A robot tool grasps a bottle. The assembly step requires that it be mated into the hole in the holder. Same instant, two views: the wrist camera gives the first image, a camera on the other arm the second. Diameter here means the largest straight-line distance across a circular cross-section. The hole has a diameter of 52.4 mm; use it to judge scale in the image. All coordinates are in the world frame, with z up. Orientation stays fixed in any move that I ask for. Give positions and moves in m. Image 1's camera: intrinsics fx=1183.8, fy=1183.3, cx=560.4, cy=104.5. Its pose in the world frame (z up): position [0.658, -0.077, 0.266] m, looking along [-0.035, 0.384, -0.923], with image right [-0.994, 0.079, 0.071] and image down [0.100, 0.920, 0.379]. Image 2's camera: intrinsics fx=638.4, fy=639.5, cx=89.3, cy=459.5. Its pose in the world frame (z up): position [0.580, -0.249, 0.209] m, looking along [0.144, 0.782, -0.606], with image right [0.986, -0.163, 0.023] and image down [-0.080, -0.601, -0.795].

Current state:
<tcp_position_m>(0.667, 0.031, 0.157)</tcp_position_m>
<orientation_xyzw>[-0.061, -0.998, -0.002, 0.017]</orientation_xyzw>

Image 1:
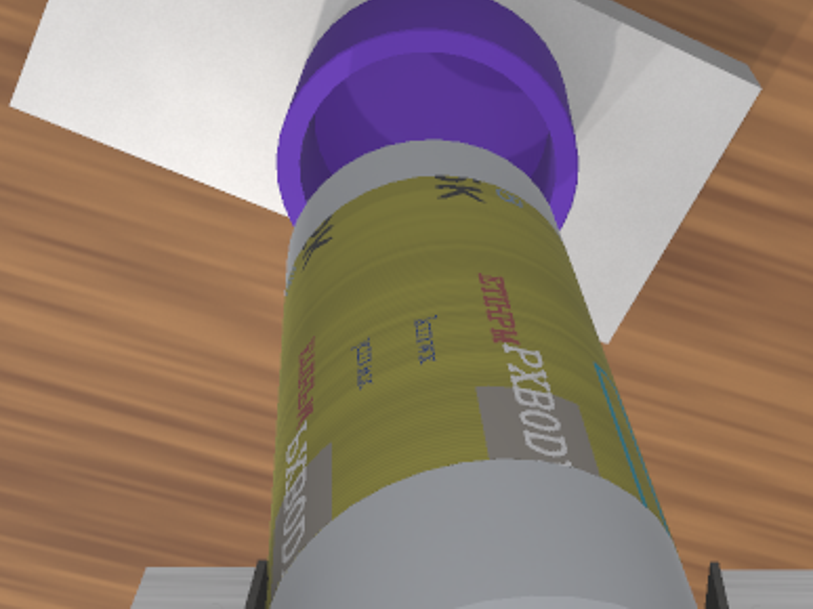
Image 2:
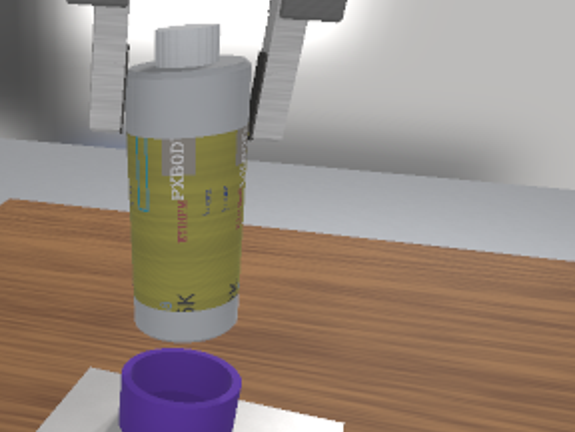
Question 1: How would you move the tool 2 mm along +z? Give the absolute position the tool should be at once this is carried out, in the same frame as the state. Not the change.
(0.667, 0.031, 0.159)

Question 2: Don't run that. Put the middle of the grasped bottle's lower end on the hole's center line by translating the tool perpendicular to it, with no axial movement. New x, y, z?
(0.667, 0.027, 0.157)
